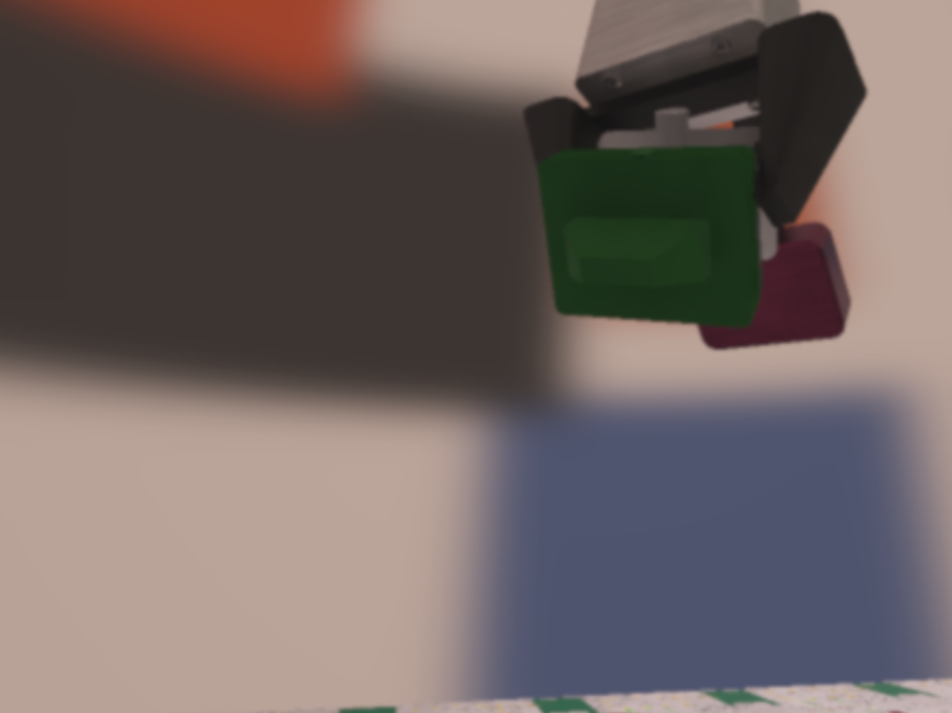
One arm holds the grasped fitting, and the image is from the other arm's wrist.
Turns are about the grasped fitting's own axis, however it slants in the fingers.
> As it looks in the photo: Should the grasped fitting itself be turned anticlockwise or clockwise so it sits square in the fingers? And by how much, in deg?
14° anticlockwise
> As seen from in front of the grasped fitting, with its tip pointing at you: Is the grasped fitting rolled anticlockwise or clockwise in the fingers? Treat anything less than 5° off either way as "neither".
clockwise
